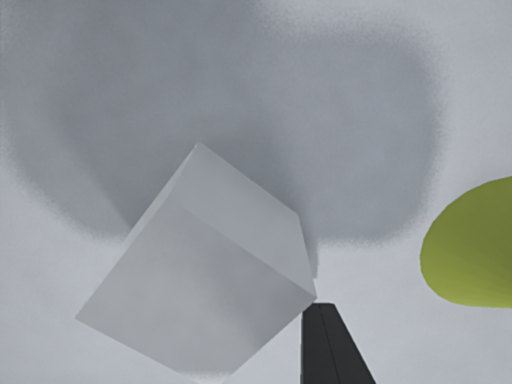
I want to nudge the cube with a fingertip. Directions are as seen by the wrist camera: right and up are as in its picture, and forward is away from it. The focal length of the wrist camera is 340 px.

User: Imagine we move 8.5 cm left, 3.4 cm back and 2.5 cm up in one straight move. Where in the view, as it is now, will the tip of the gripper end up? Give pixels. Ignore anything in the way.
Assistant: [35, 260]

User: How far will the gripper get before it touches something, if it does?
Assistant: About 1.6 cm
